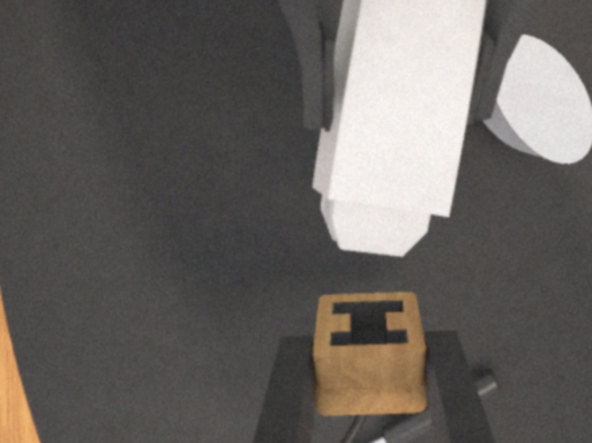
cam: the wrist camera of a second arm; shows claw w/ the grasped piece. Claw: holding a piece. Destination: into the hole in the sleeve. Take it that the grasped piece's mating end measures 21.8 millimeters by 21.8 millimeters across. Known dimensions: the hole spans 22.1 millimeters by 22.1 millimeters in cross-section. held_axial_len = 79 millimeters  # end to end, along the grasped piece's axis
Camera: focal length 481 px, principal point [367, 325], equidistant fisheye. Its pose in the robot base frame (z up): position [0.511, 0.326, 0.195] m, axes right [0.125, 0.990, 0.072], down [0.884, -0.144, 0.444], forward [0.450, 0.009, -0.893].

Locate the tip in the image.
[365, 246]
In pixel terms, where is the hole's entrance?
[368, 321]
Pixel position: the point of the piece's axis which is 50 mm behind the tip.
[399, 46]
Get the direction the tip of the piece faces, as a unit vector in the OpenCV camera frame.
[-0.16, 0.93, 0.32]
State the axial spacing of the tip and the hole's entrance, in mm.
33.5 mm
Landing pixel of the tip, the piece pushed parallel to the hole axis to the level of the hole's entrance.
[369, 352]
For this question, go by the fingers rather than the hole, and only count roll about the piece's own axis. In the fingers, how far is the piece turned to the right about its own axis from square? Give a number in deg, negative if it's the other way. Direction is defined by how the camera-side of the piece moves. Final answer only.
2
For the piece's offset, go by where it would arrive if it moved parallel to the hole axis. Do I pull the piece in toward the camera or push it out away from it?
Push it out away from the camera, 14.7 mm.
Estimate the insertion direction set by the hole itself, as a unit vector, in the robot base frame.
[0.98, -0.08, -0.17]
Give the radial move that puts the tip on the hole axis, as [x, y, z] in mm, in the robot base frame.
[-2.4, 1.1, -14.5]
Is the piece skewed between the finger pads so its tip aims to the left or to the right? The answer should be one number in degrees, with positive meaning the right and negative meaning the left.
-14
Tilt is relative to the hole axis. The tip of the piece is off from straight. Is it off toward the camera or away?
toward
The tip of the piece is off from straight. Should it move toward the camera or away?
away
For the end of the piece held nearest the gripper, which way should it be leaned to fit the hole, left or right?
left
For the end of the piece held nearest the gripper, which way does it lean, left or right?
right
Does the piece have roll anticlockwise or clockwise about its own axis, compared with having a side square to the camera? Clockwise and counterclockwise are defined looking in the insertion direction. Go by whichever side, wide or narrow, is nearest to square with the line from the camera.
anticlockwise
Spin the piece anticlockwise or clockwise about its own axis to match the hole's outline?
clockwise
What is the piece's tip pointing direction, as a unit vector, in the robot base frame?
[0.95, -0.29, 0.12]
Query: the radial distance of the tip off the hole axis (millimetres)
14.7 mm
